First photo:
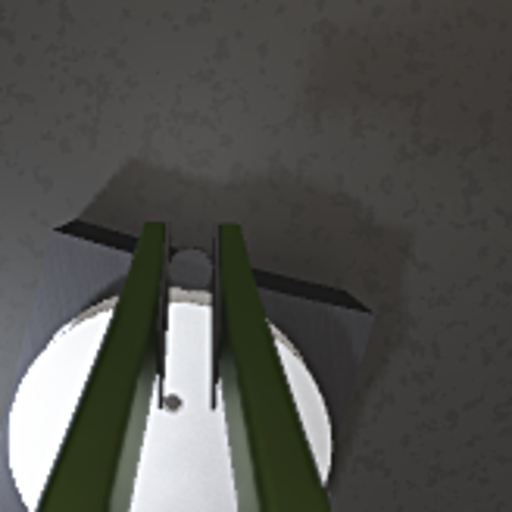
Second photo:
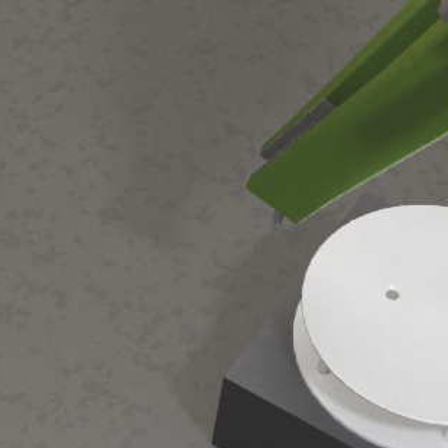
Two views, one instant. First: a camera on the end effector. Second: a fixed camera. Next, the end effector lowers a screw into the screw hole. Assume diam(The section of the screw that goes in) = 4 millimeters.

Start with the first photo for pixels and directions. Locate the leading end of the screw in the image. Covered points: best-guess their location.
(198, 255)
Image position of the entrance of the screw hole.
(172, 403)
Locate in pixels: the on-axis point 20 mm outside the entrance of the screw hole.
(170, 429)
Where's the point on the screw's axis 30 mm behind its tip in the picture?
(191, 268)
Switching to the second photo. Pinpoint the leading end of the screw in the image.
(276, 225)
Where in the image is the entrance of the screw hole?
(392, 293)
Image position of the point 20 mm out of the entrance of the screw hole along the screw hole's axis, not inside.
(405, 255)
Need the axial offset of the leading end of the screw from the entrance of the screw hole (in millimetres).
10.0 mm
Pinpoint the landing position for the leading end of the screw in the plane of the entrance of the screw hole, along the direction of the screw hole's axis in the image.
(272, 244)
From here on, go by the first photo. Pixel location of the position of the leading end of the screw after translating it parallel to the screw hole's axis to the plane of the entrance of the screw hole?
(198, 250)
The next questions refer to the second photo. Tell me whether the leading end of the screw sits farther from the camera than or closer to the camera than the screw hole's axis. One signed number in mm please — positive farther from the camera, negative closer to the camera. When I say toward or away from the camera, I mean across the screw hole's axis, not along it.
8.5
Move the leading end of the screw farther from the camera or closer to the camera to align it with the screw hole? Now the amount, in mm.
closer, 8.5 mm
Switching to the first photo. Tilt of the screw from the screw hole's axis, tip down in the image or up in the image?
down
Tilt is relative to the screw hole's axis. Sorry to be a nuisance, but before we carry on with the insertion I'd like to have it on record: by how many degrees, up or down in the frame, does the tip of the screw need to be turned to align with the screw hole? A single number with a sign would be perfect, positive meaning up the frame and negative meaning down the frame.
+1.5°
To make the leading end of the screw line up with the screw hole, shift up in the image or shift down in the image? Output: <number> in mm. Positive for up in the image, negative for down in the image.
-44.1
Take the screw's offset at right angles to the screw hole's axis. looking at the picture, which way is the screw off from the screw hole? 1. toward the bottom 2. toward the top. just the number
2
